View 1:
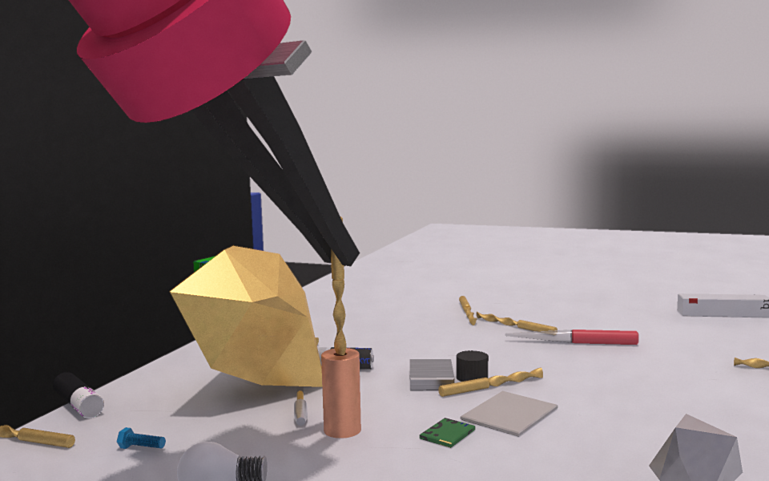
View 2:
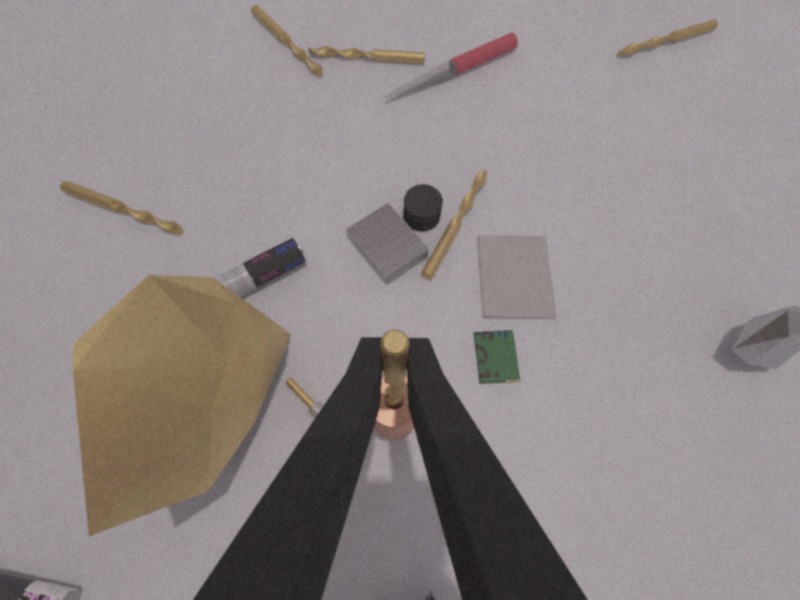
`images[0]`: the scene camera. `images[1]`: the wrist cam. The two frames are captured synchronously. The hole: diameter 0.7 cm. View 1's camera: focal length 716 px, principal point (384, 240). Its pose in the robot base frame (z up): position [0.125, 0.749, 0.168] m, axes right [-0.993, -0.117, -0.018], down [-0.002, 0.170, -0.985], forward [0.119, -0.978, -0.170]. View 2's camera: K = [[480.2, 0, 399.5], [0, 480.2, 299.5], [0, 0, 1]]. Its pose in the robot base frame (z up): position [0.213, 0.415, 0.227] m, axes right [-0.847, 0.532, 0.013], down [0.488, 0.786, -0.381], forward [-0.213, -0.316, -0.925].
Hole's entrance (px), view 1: (340, 353)
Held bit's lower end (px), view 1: (340, 353)
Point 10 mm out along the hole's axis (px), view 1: (339, 335)
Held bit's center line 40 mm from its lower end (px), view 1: (338, 280)
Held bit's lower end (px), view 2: (394, 400)
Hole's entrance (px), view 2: (394, 400)
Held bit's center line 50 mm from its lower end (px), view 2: (394, 366)
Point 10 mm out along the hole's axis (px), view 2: (394, 395)
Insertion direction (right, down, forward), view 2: [-0.01, 0.38, 0.92]
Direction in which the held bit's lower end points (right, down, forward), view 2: [-0.01, 0.38, 0.92]
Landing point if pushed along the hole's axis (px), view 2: (394, 400)
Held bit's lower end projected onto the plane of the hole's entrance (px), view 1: (340, 353)
